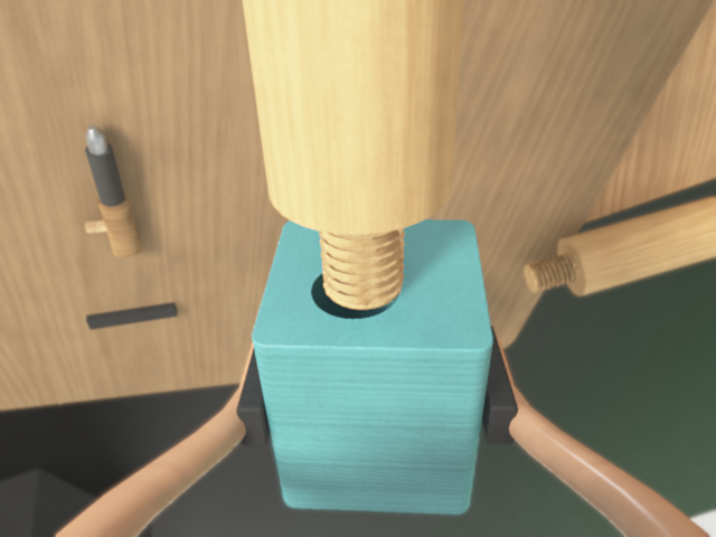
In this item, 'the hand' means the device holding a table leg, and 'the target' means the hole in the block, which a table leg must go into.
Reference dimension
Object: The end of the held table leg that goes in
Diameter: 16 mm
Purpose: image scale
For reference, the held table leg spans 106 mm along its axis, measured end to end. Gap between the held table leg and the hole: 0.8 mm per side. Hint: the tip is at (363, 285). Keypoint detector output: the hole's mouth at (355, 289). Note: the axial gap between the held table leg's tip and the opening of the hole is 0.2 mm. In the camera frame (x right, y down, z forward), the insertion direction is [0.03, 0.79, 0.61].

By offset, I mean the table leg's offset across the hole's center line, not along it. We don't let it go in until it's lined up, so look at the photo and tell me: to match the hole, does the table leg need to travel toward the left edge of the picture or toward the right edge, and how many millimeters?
Toward the left edge, 1.7 mm
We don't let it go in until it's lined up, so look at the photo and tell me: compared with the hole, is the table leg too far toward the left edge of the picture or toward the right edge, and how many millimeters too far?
Toward the right edge, 1.7 mm
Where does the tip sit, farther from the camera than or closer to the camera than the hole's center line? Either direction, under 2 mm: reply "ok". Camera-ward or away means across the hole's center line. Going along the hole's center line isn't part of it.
ok
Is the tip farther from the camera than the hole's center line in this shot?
Yes
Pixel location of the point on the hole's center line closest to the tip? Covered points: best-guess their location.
(355, 288)
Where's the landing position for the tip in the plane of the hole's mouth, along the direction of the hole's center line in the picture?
(363, 285)
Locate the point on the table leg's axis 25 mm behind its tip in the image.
(359, 173)
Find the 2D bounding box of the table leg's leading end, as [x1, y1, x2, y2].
[327, 263, 400, 309]
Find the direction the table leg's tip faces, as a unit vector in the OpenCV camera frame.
[0.03, 0.79, 0.61]
